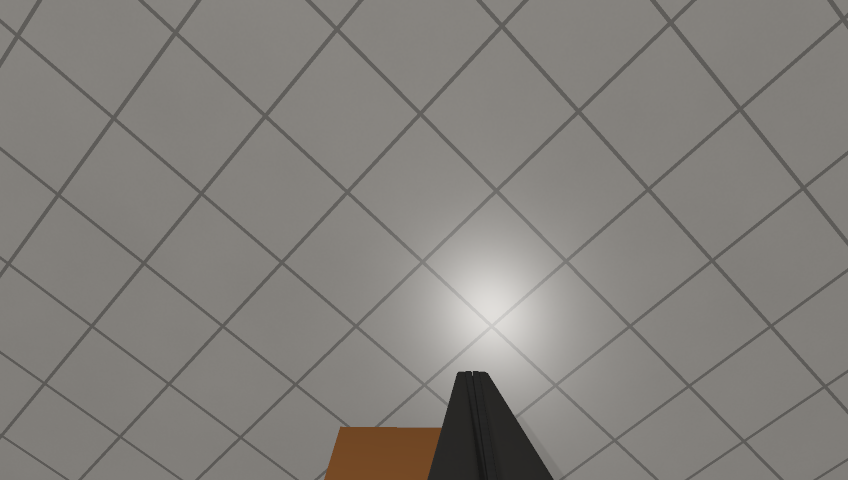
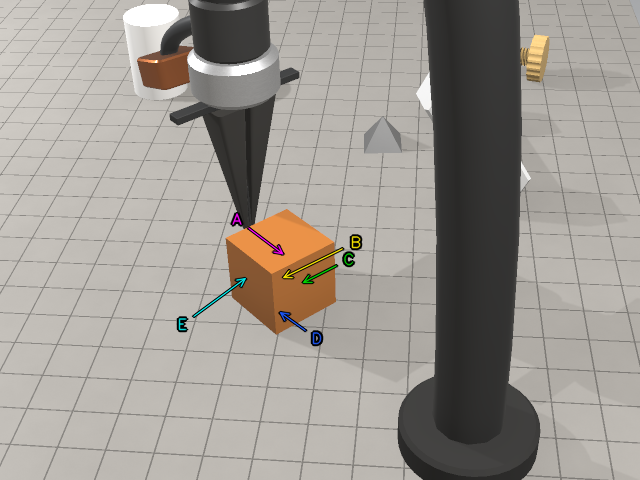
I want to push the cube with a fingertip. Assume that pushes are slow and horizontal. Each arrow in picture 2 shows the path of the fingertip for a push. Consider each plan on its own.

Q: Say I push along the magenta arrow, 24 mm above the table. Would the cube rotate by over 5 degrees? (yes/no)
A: yes

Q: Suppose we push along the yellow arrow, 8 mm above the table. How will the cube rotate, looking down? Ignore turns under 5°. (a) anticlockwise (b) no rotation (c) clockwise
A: a
